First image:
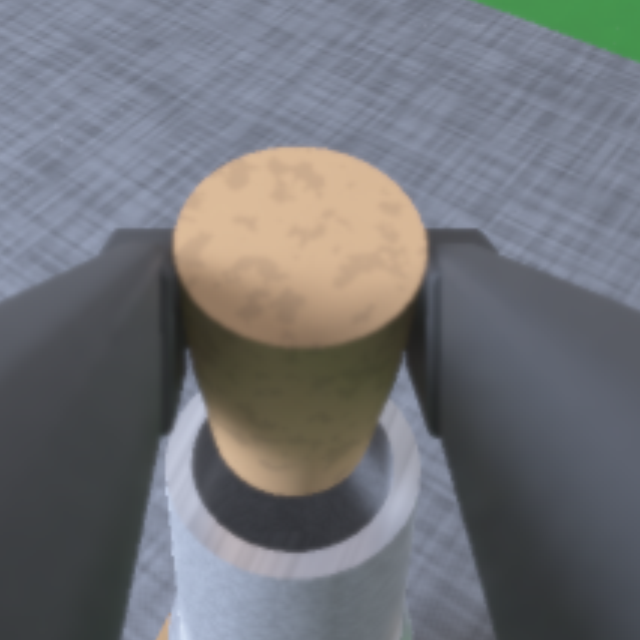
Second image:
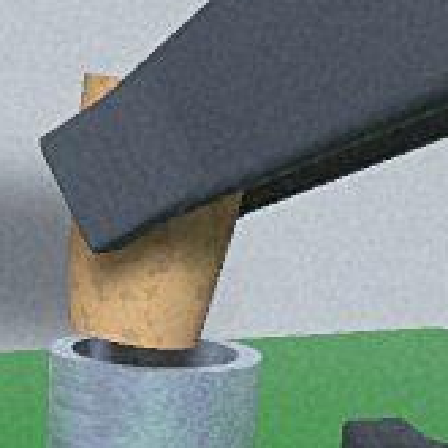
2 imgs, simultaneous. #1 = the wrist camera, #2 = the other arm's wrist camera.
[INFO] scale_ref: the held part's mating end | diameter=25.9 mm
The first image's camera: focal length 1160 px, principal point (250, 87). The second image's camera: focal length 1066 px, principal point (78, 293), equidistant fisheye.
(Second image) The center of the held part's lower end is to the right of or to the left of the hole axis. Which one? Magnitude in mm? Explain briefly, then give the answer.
Bottom at (133, 330), hole at (156, 350)
Gap along the axis ≈ 2.7 mm
Pushed straight in, it lands at (132, 347)
Its miss has a component of 23.3 px left
Scale that way ≈ 6.34 px/mm
Offset = 23.3 / 6.34 = 3.7 mm
So: Left, 3.7 mm
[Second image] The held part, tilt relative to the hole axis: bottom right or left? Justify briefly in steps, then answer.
Bottom at (133, 330)
10 mm back along its center line: (143, 268)
If it were straight, that would be at (136, 267)
The difference has a component of 7.5 px right
At about 6.39 px/mm, that's 7.5 / 6.39 = 1.2 mm
Its rear end leans asin(1.2 / 10) = 7° that way, so its bottom points left
So: Left
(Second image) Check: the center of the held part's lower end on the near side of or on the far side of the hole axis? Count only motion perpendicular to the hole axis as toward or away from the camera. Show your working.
The second image: bottom at (133, 330), hole at (156, 350)
The first image: bottom at (291, 420), hole at (292, 459)
Let g be the gap along the axis, d the offset away from the second image's camera, and s the offset to the right in the second image
s ≈ -3.7 mm
In the second image it looks 2.9 mm out along the axis: 0.98 g + 0.19 d = 2.9
In the first image it looks -0.1 mm across the axis (right is positive): 0.9 d + 0.43 s = -0.1
Solving: g = 2.6 mm, d = 1.7 mm
So: Far side
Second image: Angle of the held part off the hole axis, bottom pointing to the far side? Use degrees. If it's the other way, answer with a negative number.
2
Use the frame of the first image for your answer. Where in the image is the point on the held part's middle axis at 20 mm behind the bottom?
(295, 335)
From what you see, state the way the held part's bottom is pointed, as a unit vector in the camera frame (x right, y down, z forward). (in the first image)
[0.00, 0.71, 0.70]
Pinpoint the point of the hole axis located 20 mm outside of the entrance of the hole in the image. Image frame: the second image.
(161, 222)
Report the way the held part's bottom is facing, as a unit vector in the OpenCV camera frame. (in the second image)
[-0.15, 0.97, 0.18]
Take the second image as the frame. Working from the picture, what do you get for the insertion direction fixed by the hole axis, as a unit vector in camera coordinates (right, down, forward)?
[-0.04, 0.99, 0.14]
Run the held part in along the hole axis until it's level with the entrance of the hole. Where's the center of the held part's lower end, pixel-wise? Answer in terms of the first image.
(291, 433)
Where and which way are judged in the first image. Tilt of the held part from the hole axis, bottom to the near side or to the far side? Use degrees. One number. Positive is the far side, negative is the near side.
7
